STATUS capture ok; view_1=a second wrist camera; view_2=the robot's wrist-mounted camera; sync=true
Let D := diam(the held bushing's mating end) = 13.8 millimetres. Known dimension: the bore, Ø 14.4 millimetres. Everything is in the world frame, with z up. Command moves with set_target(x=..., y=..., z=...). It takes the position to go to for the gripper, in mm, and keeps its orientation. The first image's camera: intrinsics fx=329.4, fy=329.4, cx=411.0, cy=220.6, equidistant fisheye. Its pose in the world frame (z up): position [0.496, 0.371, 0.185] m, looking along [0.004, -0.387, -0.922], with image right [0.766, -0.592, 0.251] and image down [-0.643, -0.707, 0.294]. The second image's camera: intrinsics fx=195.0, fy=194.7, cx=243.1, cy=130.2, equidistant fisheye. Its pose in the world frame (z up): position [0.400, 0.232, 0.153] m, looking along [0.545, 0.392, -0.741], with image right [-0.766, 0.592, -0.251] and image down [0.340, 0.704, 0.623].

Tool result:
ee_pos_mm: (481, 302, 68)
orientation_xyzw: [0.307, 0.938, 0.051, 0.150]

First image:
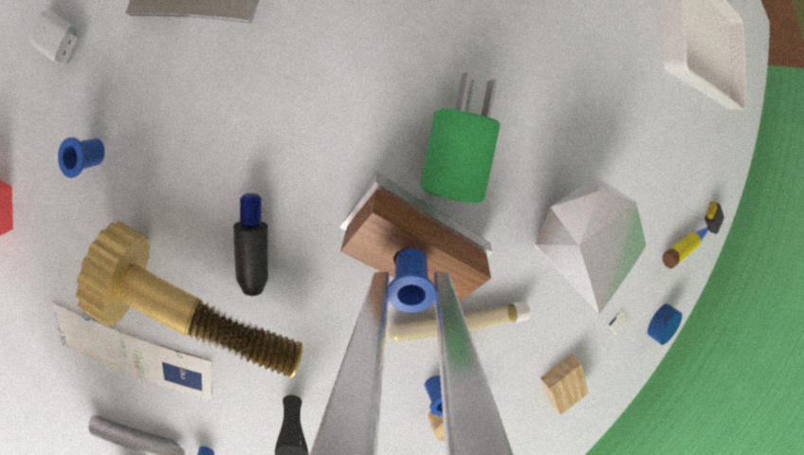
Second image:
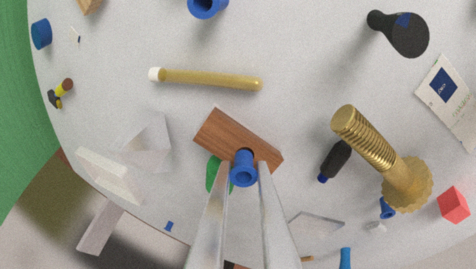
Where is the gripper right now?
(481, 302, 68)

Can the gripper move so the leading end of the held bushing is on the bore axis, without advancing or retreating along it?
set_target(x=480, y=302, z=68)
